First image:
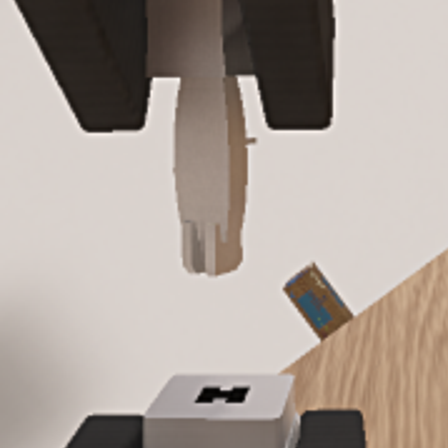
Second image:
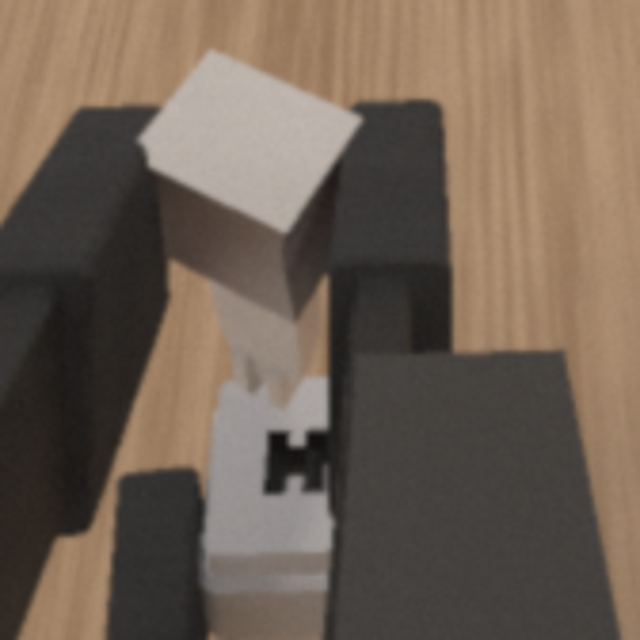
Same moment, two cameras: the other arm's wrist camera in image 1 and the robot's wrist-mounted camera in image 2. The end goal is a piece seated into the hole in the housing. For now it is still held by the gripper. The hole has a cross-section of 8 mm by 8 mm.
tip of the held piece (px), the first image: (212, 272)
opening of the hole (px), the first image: (222, 394)
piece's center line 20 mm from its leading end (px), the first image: (210, 150)
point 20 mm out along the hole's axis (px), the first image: (220, 274)
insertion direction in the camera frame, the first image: [0.01, 1.00, 0.02]
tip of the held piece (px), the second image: (275, 378)
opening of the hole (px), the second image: (296, 461)
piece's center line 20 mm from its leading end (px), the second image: (264, 289)
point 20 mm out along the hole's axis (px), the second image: (287, 383)
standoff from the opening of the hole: 20 mm
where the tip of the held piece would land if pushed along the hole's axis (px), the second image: (285, 457)
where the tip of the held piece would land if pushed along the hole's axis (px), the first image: (214, 393)

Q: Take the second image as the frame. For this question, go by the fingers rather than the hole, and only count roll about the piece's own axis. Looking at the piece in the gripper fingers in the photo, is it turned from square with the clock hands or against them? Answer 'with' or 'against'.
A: with

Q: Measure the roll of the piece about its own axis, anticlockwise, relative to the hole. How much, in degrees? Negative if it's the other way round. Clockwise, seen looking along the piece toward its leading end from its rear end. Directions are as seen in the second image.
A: -29

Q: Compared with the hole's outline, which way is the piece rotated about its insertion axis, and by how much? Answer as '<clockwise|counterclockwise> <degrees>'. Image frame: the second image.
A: clockwise 29

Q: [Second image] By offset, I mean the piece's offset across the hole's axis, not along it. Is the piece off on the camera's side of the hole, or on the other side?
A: the other side

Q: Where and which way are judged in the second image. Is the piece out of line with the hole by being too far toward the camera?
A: No
